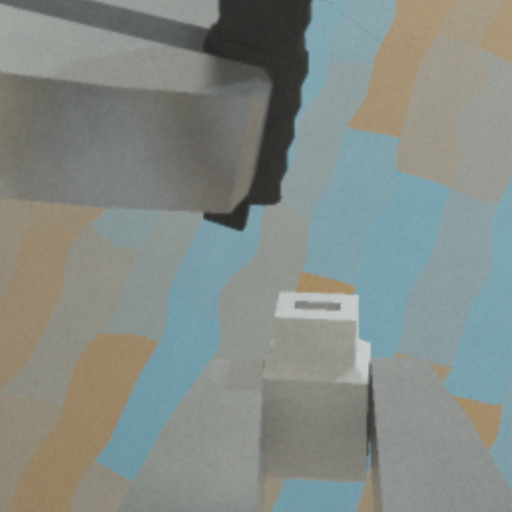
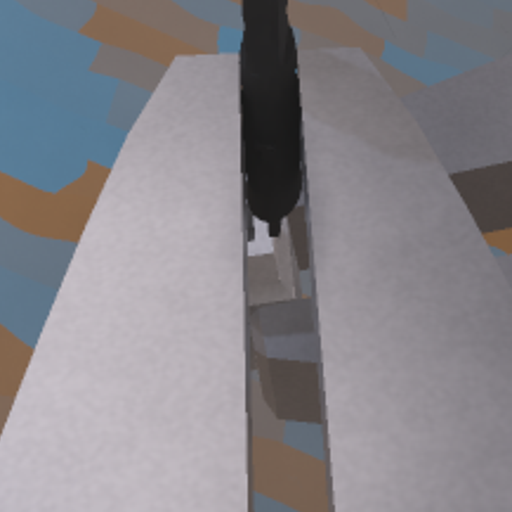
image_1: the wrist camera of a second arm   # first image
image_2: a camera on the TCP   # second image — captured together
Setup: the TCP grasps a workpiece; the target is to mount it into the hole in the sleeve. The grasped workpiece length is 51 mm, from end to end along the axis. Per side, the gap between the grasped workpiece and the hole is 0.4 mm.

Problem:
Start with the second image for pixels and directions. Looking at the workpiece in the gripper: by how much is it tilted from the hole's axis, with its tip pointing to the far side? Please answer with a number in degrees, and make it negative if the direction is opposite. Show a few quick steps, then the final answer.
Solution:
If it were straight, the workpiece would be seen about 36° from end-on
It's seen about 48° from end-on
Its rear end leans 48 - 36 = 12° to the far side, so its tip points to the near side
Answer: -12

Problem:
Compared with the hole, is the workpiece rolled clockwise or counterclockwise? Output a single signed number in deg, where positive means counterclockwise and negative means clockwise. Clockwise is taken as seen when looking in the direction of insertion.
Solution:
-10

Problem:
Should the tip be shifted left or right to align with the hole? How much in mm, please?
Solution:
3.5 mm left

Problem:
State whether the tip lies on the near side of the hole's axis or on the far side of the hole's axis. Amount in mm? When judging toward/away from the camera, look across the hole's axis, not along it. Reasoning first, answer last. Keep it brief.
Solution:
The second image: tip at (276, 222), hole at (245, 221)
The first image: tip at (224, 223), hole at (317, 305)
Let g be the gap along the axis, d the offset away from the second image's camera, and s the offset to the right in the second image
s ≈ 3.5 mm
In the second image it looks -0.9 mm out along the axis: 0.59 g + 0.81 d - 0.01 s = -0.9
In the first image it looks 9.5 mm out along the axis: 0.86 g + 0.02 d - 0.51 s = 9.5
Solving: g = 13.4 mm, d = -10.8 mm
Answer: 10.8 mm to the near side

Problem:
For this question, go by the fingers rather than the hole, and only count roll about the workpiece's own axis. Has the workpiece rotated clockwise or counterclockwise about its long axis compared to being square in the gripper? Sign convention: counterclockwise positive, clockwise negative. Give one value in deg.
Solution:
-8

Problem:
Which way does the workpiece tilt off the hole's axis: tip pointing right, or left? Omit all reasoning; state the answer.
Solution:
left

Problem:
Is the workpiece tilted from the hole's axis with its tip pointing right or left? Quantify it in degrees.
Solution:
8° left

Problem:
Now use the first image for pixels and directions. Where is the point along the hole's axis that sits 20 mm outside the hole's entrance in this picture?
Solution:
(316, 156)

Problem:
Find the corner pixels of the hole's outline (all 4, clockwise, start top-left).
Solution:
(294, 300), (341, 302), (340, 310), (293, 308)

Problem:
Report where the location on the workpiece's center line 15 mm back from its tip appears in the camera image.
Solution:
(245, 112)

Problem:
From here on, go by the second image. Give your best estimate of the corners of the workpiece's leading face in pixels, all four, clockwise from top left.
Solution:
(273, 206), (284, 207), (279, 238), (268, 237)

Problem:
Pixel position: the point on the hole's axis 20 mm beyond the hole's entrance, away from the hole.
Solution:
(219, 118)

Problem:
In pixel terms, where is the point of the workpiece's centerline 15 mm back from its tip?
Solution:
(270, 114)

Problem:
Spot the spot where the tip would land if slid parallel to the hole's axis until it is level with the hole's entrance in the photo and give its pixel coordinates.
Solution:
(292, 289)

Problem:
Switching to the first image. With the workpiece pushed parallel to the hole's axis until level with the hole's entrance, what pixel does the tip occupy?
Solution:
(228, 322)

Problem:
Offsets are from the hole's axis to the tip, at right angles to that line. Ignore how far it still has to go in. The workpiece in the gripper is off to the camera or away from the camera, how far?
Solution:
To the camera, 3.4 mm.

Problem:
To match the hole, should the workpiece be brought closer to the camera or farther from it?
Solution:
Farther

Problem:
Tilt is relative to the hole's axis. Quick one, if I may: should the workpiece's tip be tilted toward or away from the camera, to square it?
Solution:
Toward

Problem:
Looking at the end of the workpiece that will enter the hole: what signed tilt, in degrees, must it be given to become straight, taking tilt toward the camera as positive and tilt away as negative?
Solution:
8°
